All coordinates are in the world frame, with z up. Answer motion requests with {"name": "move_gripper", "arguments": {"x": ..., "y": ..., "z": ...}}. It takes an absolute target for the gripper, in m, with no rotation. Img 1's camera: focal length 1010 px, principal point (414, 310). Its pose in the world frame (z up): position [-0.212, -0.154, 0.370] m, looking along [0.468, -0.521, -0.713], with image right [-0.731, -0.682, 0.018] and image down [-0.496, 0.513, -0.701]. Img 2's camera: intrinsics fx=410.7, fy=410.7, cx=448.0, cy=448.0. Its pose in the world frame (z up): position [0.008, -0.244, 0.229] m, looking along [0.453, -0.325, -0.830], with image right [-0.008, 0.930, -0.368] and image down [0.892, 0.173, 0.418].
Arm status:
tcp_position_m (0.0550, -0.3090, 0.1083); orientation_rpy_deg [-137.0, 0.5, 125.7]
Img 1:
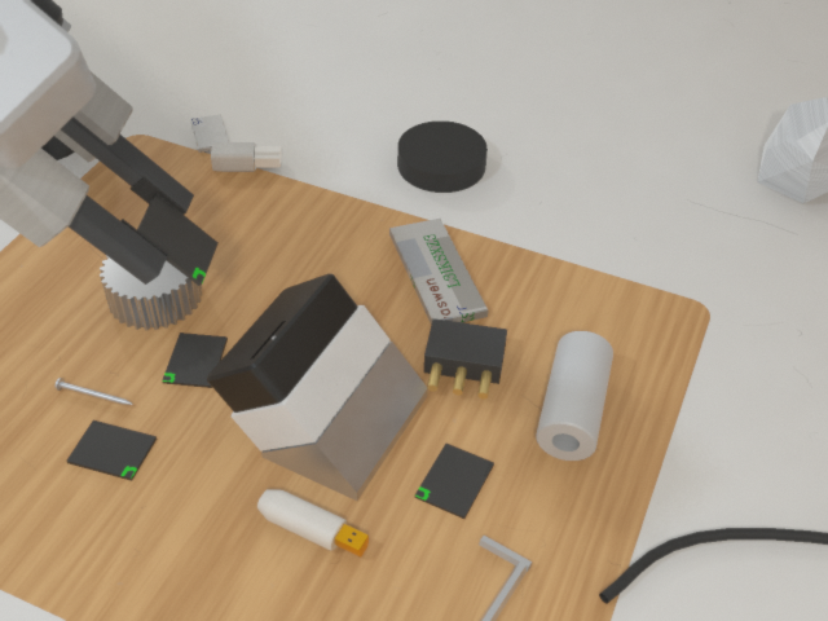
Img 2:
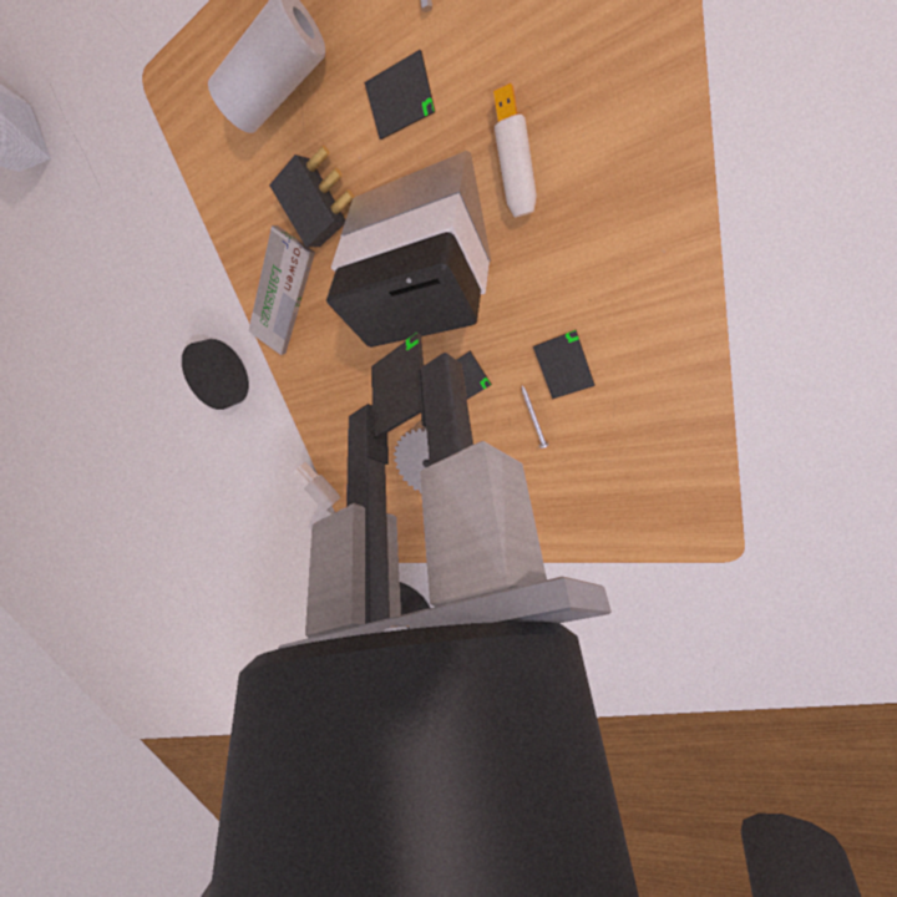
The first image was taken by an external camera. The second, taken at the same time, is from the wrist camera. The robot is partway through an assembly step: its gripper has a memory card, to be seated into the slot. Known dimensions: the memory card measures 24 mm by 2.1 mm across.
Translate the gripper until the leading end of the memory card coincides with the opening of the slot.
{"name": "move_gripper", "arguments": {"x": 0.0373, "y": -0.3200, "z": 0.0690}}
